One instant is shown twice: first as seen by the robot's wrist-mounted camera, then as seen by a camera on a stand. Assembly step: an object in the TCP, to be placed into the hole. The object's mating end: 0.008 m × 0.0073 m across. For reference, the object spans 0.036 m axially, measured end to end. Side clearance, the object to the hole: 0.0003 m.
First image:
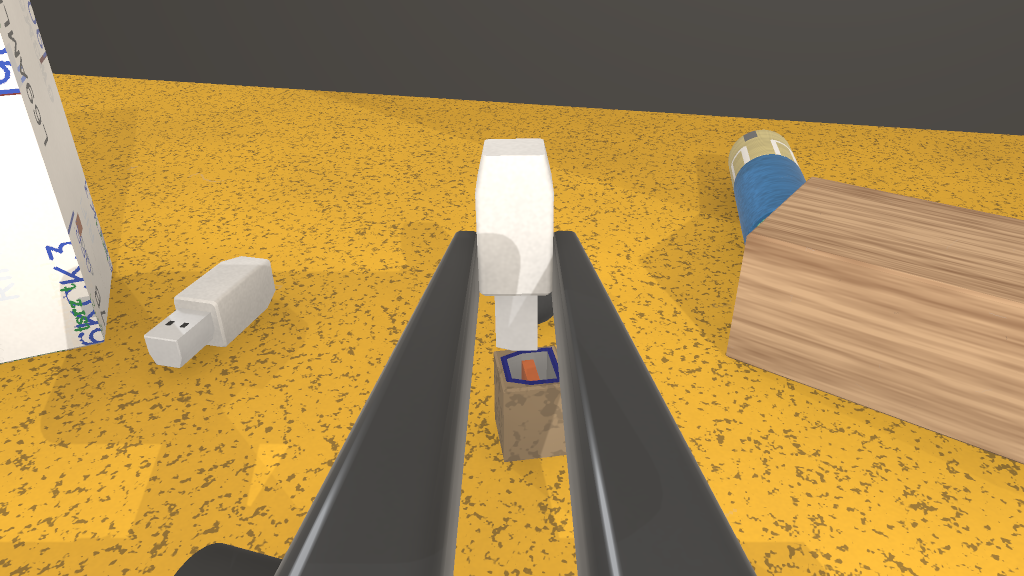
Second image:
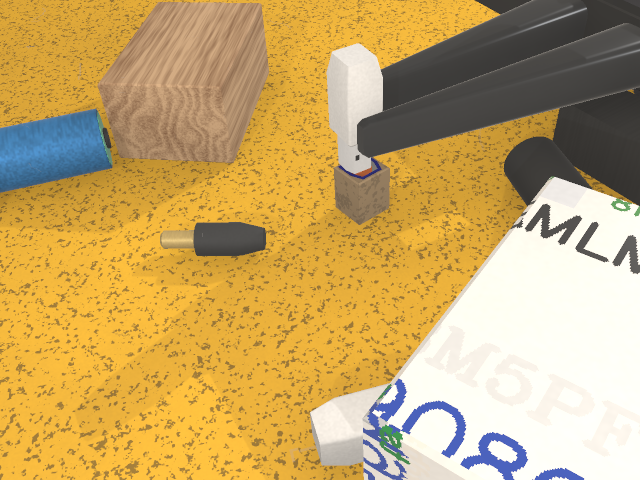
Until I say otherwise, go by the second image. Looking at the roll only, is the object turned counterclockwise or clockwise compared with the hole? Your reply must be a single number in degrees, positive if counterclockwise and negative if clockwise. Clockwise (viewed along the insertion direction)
-9.4
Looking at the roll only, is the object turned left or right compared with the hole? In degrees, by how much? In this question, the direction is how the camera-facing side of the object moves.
9.4 deg left
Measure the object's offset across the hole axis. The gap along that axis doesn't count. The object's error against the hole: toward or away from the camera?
Toward
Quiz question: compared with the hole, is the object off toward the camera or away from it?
Toward it
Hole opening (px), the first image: (530,366)
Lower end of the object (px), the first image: (516,339)
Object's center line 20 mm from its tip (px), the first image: (515,239)
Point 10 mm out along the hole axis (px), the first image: (531,319)
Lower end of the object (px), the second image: (356,165)
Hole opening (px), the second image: (361,167)
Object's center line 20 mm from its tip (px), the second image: (355,107)
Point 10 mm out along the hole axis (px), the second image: (361,139)
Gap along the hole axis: 4 mm
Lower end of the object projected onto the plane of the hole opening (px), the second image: (356,174)
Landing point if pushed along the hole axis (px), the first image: (516,355)
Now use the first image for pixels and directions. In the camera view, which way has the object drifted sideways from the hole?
To the left
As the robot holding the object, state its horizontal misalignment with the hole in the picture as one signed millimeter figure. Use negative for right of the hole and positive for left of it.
+3 mm
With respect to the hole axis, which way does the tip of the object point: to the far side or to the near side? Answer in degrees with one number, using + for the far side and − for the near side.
-0.4
